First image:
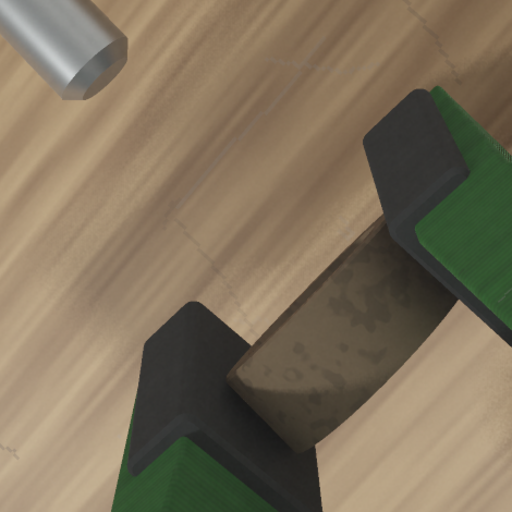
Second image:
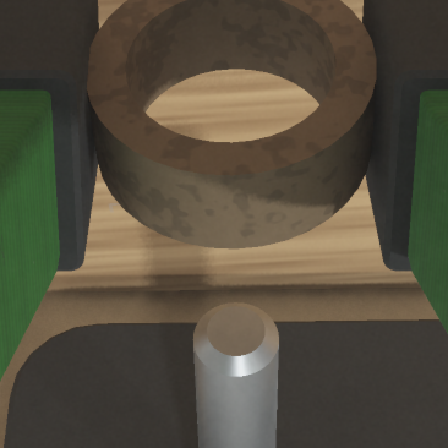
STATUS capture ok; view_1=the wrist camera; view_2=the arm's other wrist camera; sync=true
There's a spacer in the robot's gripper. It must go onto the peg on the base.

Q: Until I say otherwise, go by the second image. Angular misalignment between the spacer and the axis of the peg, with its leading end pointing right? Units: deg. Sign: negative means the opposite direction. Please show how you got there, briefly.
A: Leading end at (233, 139)
10 mm back along its center line: (230, 60)
If it were straight, that would be at (232, 61)
The difference has a component of 2.6 px left
At about 11.91 px/mm, that's 2.6 / 11.91 = 0.2 mm
Its rear end leans asin(0.2 / 10) = 1° that way, so its leading end points right
So: +1

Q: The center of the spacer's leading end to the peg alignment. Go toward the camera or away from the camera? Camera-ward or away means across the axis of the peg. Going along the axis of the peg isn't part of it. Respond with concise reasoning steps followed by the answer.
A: The second image: leading end at (233, 139), peg at (235, 330)
The first image: leading end at (311, 289), peg at (105, 78)
Let g be the gap along the axis, d the offset away from the second image's camera, and s the offset to the right in the second image
s ≈ 0.0 mm
In the second image it looks 16.7 mm out along the axis: 0.55 g + 0.84 d = 16.7
In the first image it looks 29.0 mm out along the axis: 0.98 g + 0.19 d + 0.06 s = 29.0
Solving: g = 29.5 mm, d = 0.6 mm
So: Toward

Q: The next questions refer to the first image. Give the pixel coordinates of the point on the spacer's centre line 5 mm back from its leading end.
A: (347, 326)

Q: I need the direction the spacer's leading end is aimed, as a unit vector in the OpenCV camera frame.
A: [-0.71, -0.70, 0.11]

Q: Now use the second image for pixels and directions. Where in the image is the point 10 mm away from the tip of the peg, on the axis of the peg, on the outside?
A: (235, 274)

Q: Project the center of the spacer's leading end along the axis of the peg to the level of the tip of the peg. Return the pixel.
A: (235, 325)

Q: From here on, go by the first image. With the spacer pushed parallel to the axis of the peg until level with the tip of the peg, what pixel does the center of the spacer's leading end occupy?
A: (107, 78)
